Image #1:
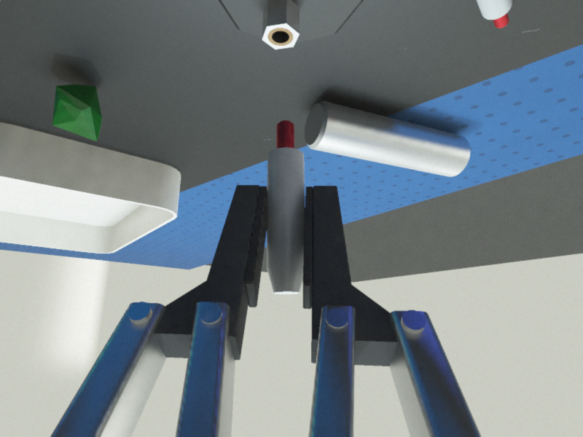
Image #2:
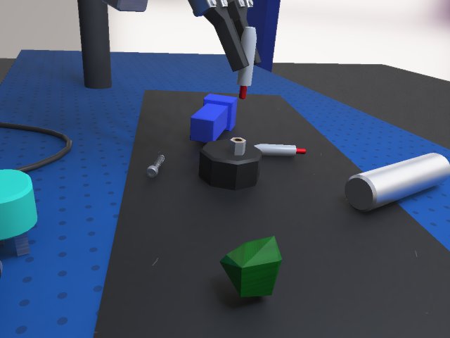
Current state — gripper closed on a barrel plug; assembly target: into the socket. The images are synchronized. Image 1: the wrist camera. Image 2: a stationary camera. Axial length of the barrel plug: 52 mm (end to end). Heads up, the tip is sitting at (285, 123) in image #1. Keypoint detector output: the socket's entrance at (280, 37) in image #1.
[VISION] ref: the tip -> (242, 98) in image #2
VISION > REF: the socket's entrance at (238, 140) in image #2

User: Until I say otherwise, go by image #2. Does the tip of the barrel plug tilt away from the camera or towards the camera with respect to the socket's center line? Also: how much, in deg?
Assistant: Towards, 1 degree
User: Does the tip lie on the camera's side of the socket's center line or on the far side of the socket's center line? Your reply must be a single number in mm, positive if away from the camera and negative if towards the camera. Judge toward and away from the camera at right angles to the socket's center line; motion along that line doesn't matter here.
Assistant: +2.5
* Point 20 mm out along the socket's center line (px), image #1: (279, 88)
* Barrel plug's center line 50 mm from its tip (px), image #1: (286, 284)
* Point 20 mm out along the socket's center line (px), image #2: (240, 116)
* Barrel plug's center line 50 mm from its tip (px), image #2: (249, 30)
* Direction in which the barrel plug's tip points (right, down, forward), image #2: [-0.09, 0.91, 0.40]
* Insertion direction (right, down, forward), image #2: [-0.08, 0.91, 0.42]
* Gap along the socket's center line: 33.5 mm
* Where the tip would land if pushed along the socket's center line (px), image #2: (238, 139)
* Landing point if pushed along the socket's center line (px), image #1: (286, 34)
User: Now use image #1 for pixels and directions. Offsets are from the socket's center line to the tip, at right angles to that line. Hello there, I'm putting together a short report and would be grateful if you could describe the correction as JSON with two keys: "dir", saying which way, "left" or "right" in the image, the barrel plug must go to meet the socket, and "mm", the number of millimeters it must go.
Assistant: {"dir": "left", "mm": 2.1}
